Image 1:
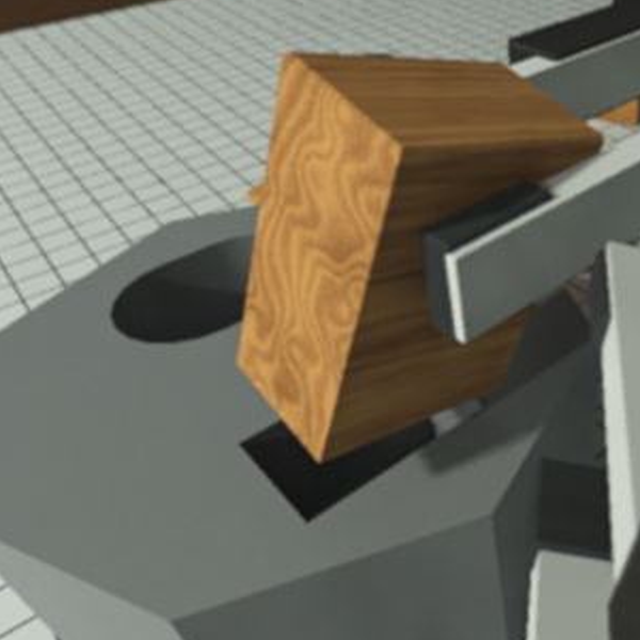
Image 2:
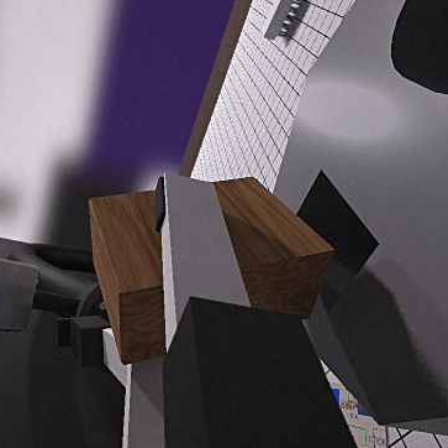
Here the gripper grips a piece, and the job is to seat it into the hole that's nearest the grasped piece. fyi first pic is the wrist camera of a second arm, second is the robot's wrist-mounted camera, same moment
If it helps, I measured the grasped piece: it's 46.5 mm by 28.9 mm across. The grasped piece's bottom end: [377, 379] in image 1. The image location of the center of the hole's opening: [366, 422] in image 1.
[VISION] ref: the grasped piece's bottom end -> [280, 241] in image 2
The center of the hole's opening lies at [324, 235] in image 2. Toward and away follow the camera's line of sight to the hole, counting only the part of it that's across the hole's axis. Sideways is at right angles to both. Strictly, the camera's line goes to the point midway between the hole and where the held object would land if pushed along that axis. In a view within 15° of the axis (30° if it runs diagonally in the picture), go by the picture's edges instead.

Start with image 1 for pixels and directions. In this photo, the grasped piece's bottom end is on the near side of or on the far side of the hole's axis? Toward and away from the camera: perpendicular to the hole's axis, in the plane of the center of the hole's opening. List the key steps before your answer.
Image 1: leading end at [377, 379], hole at [366, 422]
Image 2: leading end at [280, 241], hole at [324, 235]
Let g be the gap along the axis, d the offset away from image 1's camera, and s the offset to the right in image 1
s ≈ 4.4 mm
In image 1 it looks 8.4 mm out along the axis: 0.71 g + 0.71 d - 0.01 s = 8.4
In image 2 it looks 13.4 mm out along the axis: 0.85 g - 0.42 d - 0.31 s = 13.4
Solving: g = 15.6 mm, d = -3.7 mm
Final answer: near side

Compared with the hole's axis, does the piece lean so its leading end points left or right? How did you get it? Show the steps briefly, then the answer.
Leading end at [377, 379]
50 mm back along its center line: [438, 173]
If it were straight, that would be at [324, 164]
The difference has a component of 108.3 px right
At about 5.93 px/mm, that's 108.3 / 5.93 = 18.3 mm
Its back end leans asin(18.3 / 50) = 21° that way, so its leading end points left
Final answer: left

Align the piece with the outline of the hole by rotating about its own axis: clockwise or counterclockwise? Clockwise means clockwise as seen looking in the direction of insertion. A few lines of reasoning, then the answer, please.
Across its leading end, its midline runs from [339, 339] to [416, 421]
Matched to the hole, that would run from [341, 338] to [414, 422]
So it's rolled about 2° counterclockwise
Final answer: clockwise

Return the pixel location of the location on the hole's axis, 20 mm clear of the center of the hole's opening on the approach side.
[349, 358]

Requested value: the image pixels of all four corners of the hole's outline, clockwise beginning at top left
[237, 443], [413, 344], [488, 403], [306, 523]

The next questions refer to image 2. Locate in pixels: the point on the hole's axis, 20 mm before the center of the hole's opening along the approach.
[272, 223]

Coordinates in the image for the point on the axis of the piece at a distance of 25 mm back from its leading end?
[217, 253]

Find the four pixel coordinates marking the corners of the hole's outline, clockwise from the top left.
[321, 169], [379, 243], [328, 313], [288, 229]

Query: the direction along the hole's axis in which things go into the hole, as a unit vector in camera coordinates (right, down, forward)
[0.97, 0.21, 0.12]

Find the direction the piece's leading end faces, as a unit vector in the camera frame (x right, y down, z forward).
[0.96, -0.15, 0.26]

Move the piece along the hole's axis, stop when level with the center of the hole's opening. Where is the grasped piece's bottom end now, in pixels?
[320, 250]

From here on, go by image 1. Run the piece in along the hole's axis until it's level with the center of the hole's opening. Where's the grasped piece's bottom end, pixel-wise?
[389, 428]
